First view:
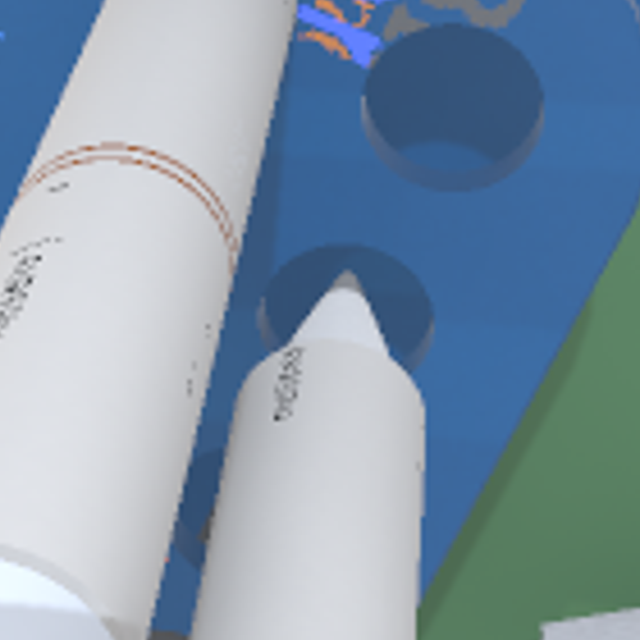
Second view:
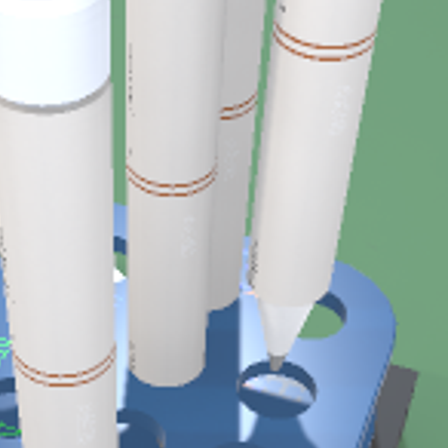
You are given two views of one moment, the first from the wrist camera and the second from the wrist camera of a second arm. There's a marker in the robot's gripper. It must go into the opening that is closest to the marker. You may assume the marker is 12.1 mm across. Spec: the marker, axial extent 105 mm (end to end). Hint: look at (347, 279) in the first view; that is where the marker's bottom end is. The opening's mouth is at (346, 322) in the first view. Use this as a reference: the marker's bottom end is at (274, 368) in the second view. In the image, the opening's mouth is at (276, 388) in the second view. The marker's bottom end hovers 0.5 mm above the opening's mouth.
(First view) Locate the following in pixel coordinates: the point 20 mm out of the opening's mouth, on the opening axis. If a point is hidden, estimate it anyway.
(325, 473)

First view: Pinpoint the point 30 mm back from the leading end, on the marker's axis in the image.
(318, 520)

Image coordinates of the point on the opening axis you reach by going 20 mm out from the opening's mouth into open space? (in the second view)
(289, 293)

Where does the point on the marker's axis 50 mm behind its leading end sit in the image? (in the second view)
(314, 93)

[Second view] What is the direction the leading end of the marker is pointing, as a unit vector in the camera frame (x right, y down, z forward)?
[-0.02, 0.63, 0.78]

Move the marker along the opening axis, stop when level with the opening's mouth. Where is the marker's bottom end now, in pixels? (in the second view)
(274, 371)

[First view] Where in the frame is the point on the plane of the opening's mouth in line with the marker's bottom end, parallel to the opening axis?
(348, 275)

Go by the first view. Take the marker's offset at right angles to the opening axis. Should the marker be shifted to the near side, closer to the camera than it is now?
No

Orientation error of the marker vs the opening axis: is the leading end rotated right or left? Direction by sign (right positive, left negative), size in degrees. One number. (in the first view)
-1

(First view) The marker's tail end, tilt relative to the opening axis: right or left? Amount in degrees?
right, 1°
